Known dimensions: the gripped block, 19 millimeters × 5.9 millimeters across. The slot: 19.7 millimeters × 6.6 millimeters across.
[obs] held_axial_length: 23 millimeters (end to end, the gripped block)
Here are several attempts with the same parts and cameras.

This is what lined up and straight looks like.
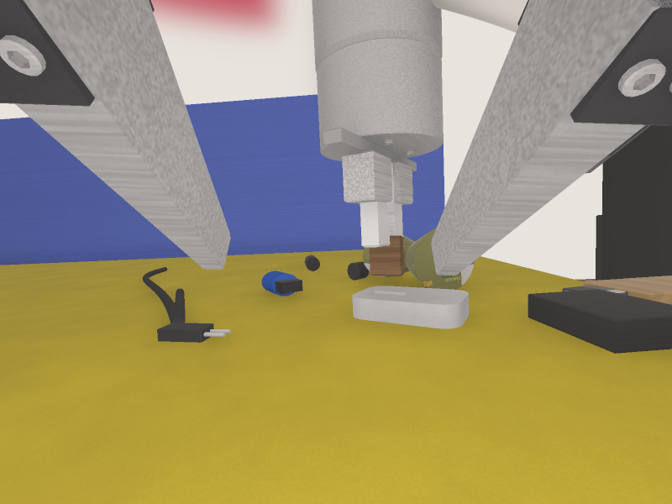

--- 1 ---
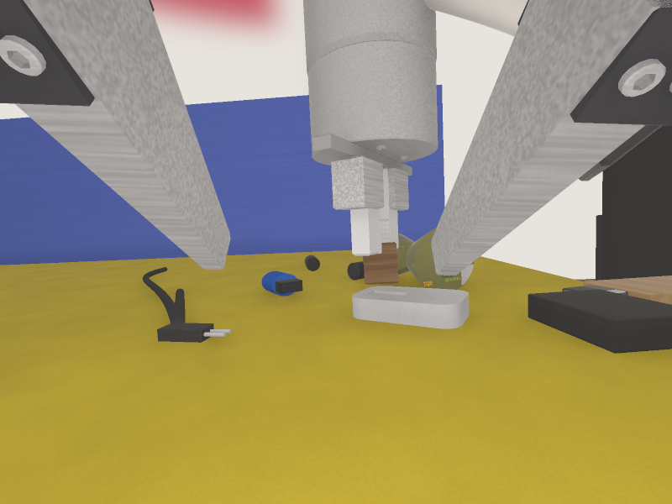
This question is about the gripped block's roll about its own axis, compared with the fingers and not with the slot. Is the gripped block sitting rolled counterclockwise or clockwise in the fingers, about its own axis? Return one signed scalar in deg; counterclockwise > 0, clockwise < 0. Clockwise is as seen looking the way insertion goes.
+22.6
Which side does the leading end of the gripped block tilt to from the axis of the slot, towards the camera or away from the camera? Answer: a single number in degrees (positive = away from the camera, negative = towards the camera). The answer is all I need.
-2.5

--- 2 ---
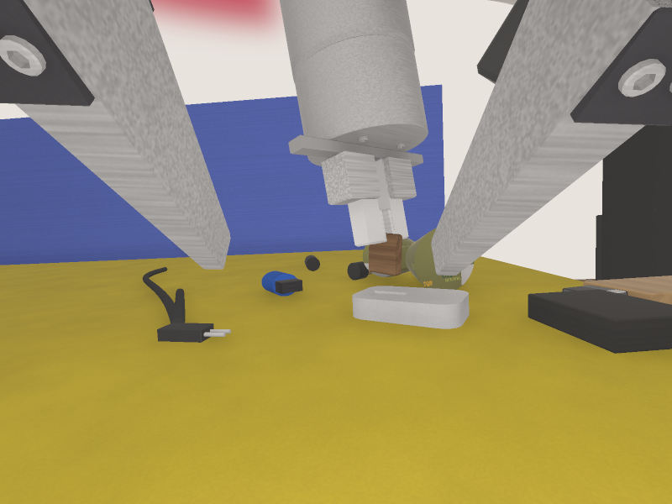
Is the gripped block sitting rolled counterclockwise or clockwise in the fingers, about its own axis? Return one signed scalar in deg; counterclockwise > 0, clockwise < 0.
-0.3
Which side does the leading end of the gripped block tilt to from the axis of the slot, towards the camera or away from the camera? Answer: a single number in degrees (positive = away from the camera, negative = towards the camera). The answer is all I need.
+3.6

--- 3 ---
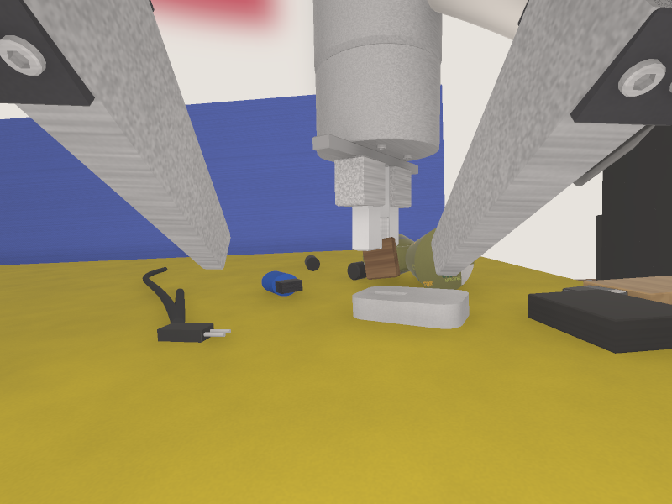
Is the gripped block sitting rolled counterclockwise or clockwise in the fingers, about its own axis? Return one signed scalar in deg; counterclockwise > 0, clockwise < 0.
+4.1
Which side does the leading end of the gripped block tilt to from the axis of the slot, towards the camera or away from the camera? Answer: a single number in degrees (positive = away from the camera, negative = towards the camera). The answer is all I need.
-2.4

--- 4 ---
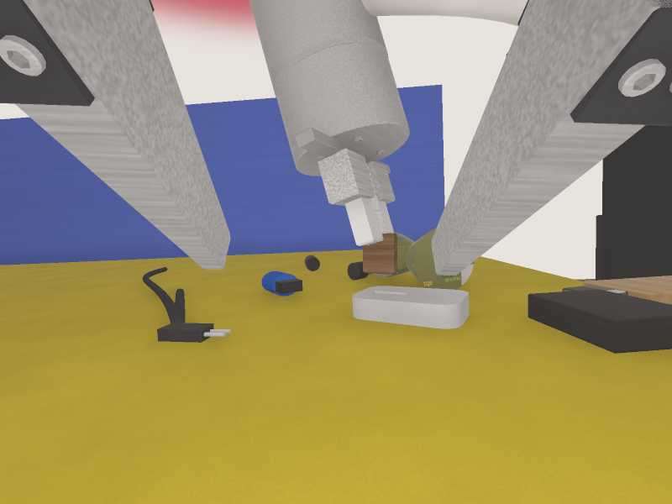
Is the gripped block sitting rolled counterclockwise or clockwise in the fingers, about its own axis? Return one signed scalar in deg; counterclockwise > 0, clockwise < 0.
-1.6
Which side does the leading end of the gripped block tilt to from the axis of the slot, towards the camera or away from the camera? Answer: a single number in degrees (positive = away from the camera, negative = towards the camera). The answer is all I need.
-0.5

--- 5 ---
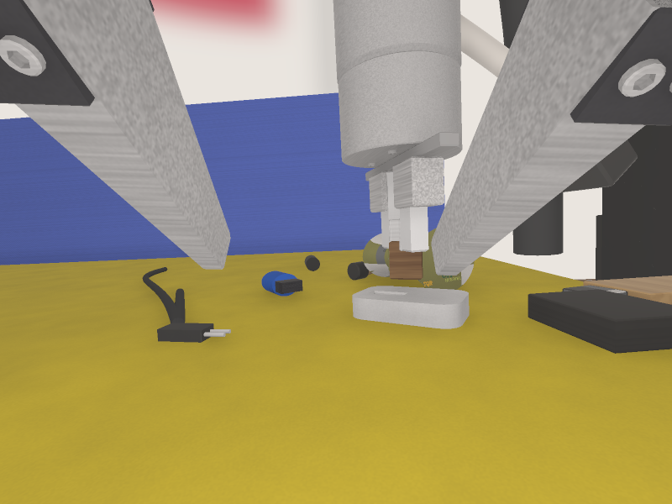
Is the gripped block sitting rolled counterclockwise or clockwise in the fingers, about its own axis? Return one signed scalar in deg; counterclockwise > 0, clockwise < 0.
-31.6
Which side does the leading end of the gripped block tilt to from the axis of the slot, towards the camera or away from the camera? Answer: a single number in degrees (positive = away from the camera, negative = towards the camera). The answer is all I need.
-1.4

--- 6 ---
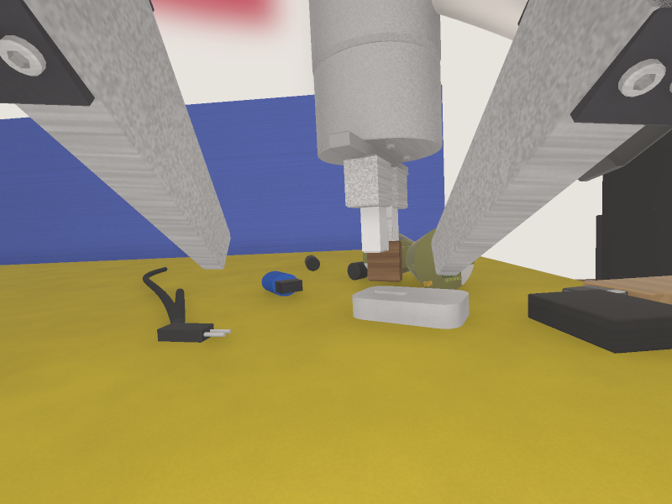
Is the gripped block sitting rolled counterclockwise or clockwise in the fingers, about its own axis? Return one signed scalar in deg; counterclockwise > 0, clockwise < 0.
0.0
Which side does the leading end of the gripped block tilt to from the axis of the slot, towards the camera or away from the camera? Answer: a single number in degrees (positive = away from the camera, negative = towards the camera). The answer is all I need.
+0.3

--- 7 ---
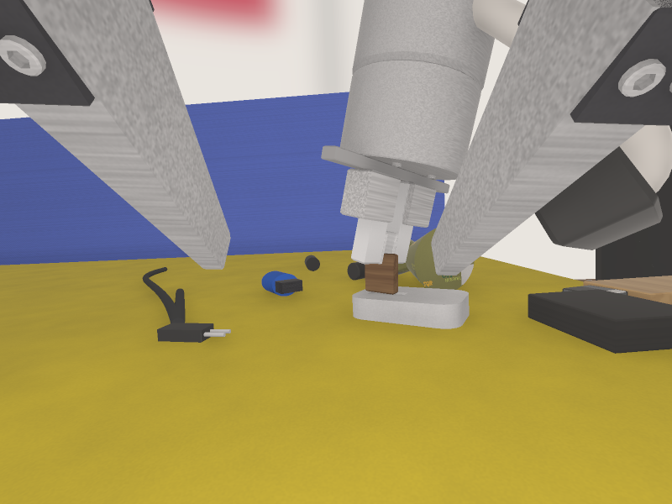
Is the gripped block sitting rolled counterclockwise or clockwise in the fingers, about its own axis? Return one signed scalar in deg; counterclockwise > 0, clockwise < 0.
+8.5
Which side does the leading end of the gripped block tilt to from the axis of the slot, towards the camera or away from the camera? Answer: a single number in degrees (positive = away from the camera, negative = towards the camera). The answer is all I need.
+1.6
